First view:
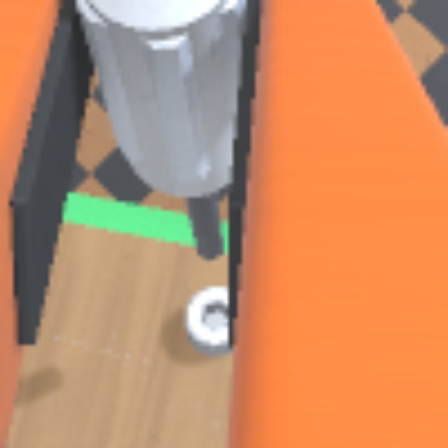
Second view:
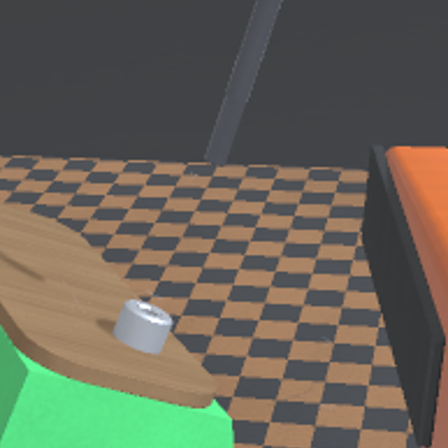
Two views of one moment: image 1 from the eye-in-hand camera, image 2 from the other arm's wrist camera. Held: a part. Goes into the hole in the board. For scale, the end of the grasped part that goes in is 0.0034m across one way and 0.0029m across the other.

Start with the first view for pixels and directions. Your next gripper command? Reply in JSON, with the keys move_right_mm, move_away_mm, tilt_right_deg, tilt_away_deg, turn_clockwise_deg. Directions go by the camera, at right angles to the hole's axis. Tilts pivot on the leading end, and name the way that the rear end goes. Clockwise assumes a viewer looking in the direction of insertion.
{"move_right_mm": -0.1, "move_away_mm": -0.5, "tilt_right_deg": 1, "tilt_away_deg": 4, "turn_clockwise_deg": 10}
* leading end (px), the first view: x=210, y=247
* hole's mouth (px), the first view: x=215, y=315
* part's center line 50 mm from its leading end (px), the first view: x=183, y=102
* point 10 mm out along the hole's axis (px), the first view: x=213, y=289
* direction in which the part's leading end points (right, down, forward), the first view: [-0.02, 0.44, 0.90]
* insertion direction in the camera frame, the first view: [-0.03, 0.50, 0.86]
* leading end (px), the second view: x=213, y=163
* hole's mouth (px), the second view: x=149, y=310
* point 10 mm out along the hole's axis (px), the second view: x=175, y=247
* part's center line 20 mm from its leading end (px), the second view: x=258, y=32
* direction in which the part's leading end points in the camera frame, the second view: [-0.31, 0.94, 0.14]
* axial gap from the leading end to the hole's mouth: 23 mm
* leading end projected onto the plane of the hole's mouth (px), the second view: x=152, y=310
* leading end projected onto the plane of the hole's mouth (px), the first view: x=216, y=311
